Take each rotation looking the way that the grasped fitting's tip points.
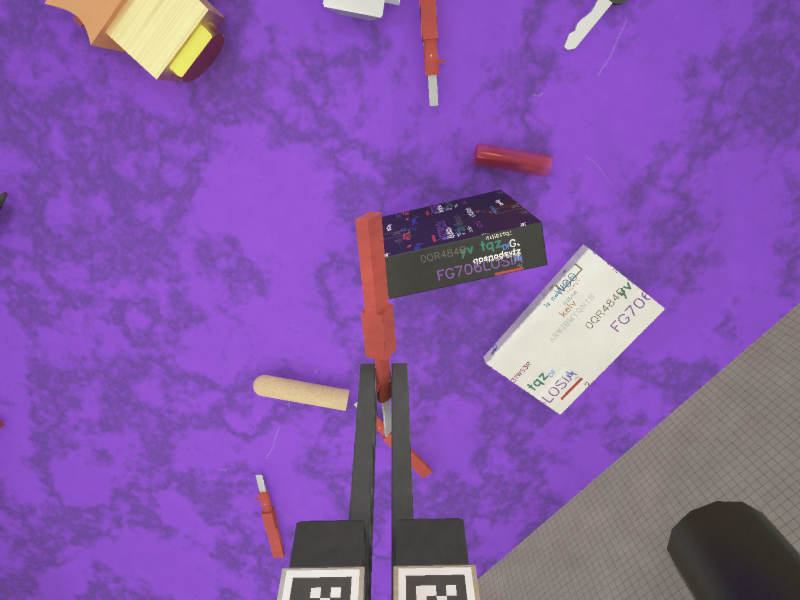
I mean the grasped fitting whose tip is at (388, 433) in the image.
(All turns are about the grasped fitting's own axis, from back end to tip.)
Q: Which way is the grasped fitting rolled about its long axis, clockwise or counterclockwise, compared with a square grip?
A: Clockwise
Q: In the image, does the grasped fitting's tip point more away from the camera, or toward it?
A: Away
